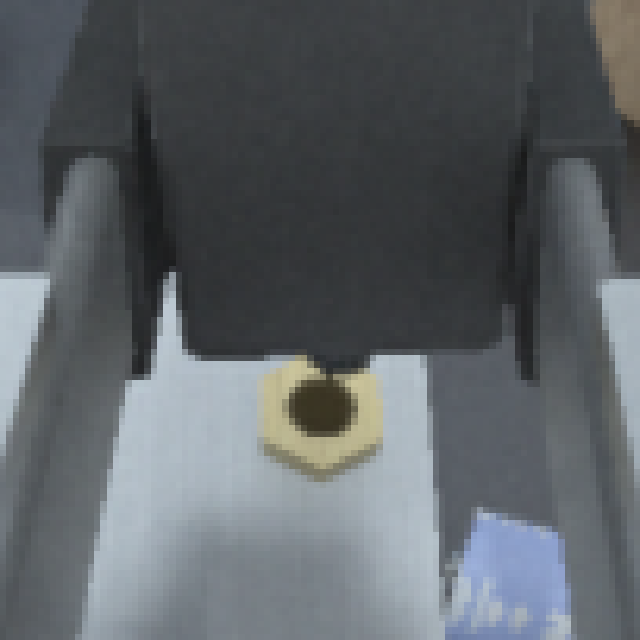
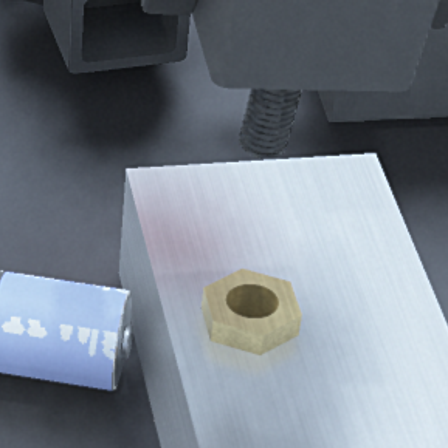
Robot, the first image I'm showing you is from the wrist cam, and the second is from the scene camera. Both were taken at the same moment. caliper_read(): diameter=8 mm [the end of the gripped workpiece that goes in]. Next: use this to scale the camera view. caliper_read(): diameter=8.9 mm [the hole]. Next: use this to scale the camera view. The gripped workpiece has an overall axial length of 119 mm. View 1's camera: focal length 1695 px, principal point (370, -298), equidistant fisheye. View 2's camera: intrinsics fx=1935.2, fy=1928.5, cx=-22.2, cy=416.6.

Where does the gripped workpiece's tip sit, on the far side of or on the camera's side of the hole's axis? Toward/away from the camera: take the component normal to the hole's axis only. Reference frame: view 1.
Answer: Camera's side
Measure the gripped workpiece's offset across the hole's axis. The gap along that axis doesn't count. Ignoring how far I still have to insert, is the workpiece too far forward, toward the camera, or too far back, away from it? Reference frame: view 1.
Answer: It's too far forward.
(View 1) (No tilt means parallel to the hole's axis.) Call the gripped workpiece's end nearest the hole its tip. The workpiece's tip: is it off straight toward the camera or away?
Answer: Toward, by 3°.
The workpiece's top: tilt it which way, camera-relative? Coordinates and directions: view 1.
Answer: Toward the camera.
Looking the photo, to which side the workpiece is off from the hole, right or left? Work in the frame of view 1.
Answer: Right
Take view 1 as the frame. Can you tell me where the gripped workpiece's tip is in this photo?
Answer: (340, 349)
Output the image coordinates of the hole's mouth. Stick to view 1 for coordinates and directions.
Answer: (321, 407)
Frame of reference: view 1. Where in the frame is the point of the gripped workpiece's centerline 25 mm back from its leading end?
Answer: (337, 214)
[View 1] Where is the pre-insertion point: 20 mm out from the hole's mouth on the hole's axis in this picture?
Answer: (334, 329)
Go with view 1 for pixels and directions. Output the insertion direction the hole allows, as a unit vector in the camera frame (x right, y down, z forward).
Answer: [-0.10, 0.77, 0.63]
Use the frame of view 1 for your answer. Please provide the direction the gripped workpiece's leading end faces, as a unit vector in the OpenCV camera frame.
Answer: [0.00, 0.81, 0.59]
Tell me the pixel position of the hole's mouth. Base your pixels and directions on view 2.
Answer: (252, 301)
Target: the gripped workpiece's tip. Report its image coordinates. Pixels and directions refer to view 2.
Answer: (261, 144)
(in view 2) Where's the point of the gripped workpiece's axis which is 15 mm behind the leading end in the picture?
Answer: (282, 69)
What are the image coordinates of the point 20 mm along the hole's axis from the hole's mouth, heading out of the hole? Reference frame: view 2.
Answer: (264, 207)
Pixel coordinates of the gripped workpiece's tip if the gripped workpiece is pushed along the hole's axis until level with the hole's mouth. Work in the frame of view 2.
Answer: (245, 275)
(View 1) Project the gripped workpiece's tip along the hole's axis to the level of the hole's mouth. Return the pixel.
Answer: (322, 455)
